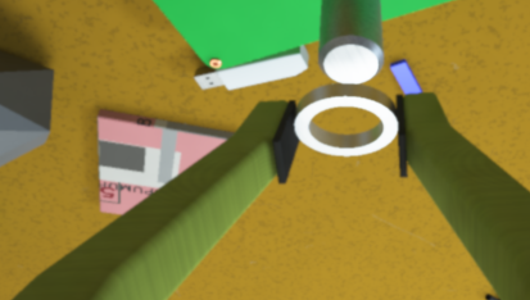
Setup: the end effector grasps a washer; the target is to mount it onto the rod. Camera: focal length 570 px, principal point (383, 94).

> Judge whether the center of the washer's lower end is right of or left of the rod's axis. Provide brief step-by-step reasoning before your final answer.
Leading end at (346, 113), rod at (351, 64)
Gap along the axis ≈ 19.9 mm
Pushed straight on, it lands at (347, 64)
Its miss has a component of 4.0 px left
Scale that way ≈ 3.27 px/mm
Offset = 4.0 / 3.27 = 1.2 mm
So: left
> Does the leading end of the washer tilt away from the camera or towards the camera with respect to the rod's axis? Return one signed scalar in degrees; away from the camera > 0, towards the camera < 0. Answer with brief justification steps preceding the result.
Leading end at (346, 113)
10 mm back along its center line: (346, 143)
If it were straight, that would be at (346, 141)
The difference has a component of 2.1 px away from the camera
At about 2.3 px/mm, that's 2.1 / 2.3 = 0.9 mm
Its tail end leans asin(0.9 / 10) = 5° that way, so its leading end points towards the camera
So: -5
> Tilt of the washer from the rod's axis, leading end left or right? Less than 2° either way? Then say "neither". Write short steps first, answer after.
Leading end at (346, 113)
10 mm back along its center line: (346, 143)
If it were straight, that would be at (346, 141)
The difference has a component of 0.2 px left
At about 3.7 px/mm, that's 0.2 / 3.7 = 0.1 mm
Its tail end leans asin(0.1 / 10) = 1° that way, so its leading end points right
So: neither
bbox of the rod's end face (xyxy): [324, 45, 377, 83]
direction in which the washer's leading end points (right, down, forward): [-0.03, -0.79, 0.61]
